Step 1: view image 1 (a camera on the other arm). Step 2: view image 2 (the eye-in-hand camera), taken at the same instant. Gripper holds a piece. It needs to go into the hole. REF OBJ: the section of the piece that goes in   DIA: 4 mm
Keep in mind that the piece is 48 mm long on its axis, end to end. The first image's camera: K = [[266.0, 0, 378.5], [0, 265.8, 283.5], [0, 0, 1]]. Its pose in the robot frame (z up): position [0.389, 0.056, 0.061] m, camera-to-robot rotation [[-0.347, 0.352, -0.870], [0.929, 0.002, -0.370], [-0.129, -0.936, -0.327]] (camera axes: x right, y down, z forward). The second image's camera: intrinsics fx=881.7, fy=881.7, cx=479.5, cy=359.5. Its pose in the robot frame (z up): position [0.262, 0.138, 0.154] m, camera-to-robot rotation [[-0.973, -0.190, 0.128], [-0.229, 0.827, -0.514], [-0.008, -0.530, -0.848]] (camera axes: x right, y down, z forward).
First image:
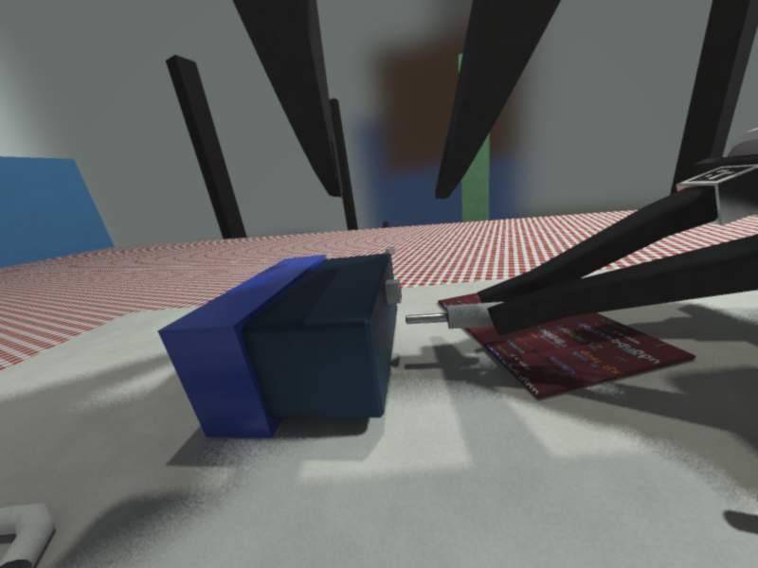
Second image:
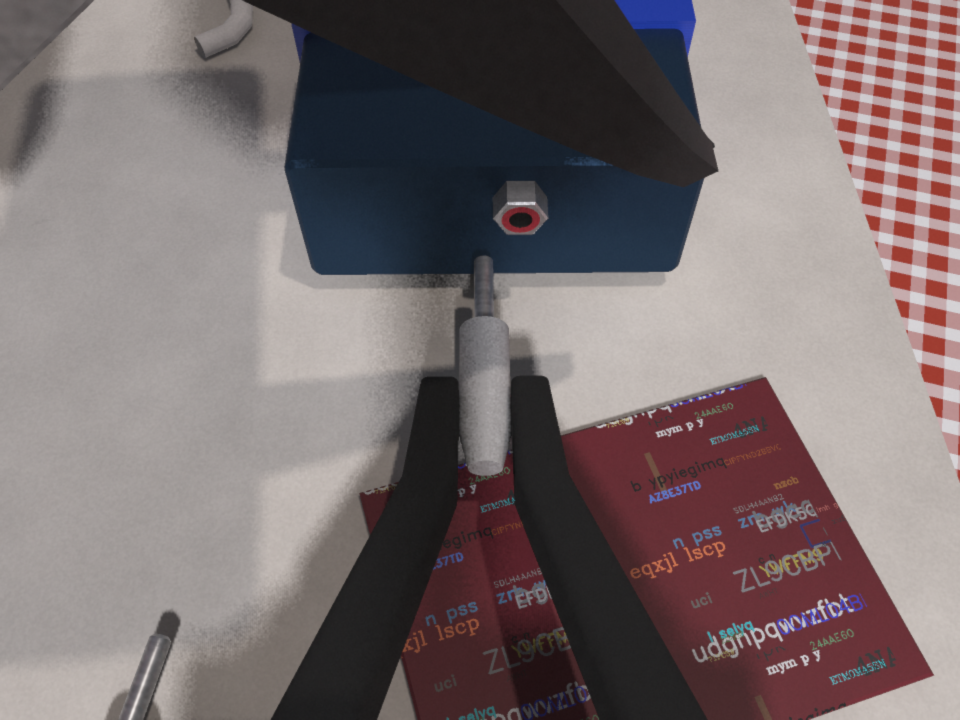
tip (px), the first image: (405, 319)
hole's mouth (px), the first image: (400, 291)
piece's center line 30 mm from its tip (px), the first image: (477, 315)
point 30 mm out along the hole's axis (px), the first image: (469, 285)
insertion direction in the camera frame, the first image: [-0.98, 0.08, 0.16]
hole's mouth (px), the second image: (520, 220)
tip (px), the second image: (483, 259)
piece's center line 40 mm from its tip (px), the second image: (485, 427)
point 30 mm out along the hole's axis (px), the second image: (525, 344)
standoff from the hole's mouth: 1.5 mm
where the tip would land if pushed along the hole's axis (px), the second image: (483, 253)
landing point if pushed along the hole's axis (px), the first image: (402, 319)
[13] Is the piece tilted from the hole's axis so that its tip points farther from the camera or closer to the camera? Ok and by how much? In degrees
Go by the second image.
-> 0 deg
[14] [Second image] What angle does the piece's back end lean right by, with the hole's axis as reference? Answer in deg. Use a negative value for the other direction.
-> 0
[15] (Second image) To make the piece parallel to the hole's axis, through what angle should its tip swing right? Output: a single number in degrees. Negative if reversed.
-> 0
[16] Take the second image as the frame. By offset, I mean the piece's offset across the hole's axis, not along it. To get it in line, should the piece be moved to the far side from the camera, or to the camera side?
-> To the camera side, 10.5 mm.
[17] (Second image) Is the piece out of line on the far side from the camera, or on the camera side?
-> On the far side from the camera, 10.5 mm.
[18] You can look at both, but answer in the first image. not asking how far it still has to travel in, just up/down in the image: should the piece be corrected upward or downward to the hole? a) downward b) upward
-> b
